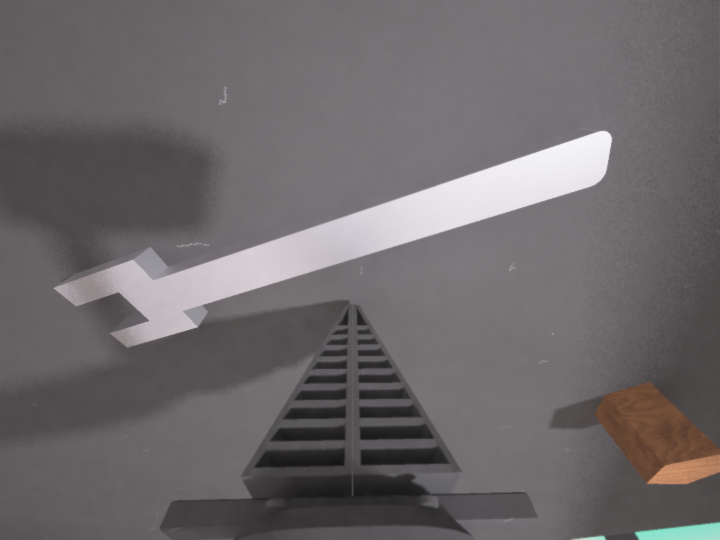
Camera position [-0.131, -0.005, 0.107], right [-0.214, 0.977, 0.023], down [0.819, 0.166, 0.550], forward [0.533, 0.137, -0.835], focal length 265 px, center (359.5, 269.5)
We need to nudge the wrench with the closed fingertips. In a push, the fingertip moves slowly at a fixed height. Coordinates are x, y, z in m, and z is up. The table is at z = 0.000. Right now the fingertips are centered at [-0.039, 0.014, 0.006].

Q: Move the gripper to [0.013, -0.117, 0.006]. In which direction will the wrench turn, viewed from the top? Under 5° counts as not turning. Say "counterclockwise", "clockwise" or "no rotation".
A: no rotation
